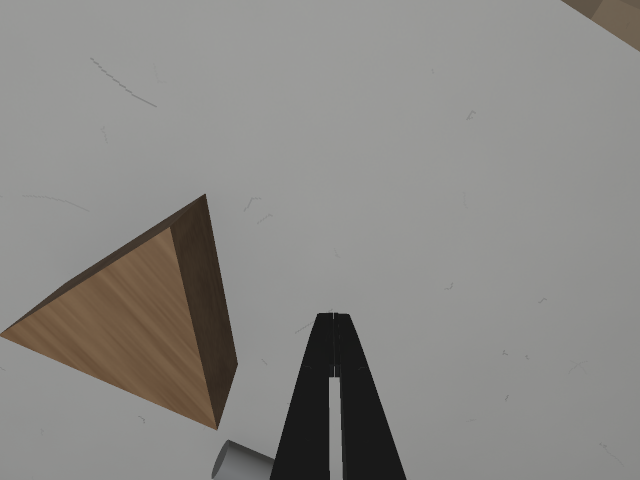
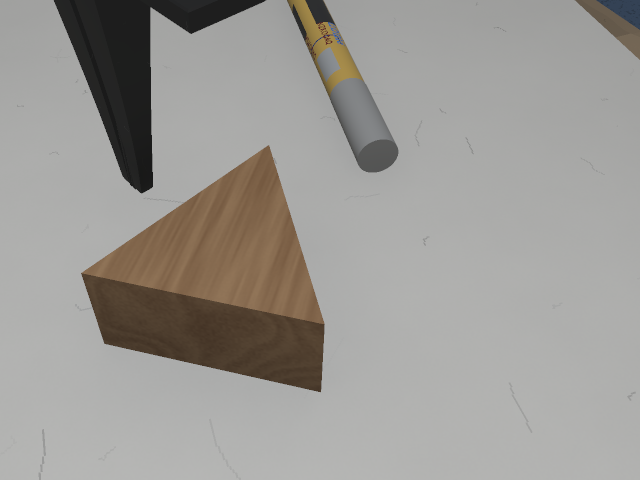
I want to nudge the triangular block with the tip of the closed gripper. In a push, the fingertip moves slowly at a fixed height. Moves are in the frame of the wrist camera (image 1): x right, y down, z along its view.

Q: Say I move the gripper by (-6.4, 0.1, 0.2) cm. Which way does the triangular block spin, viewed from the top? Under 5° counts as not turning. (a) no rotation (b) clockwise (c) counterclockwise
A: b

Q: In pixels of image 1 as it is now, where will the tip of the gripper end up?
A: (162, 319)

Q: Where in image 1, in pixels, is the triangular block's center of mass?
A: (152, 309)

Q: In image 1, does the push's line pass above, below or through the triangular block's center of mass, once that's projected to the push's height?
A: Below it
